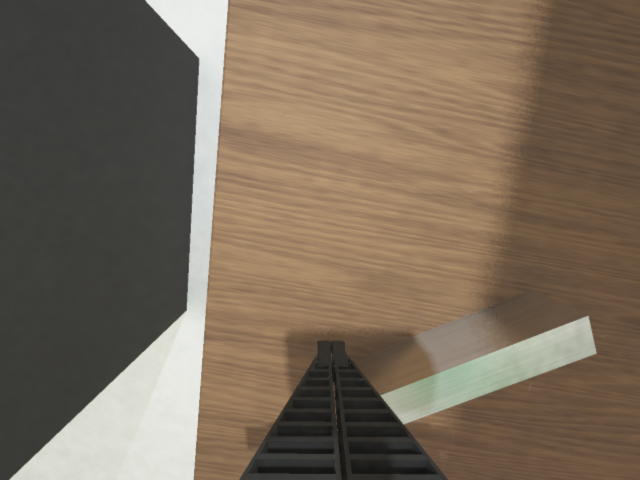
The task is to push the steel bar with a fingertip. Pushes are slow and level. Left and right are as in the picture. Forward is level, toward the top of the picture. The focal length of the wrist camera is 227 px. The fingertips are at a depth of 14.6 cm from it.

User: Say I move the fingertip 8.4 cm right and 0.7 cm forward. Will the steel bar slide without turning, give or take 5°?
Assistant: Yes

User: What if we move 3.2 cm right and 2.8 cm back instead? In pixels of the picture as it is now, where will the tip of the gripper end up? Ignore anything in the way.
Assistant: (378, 384)
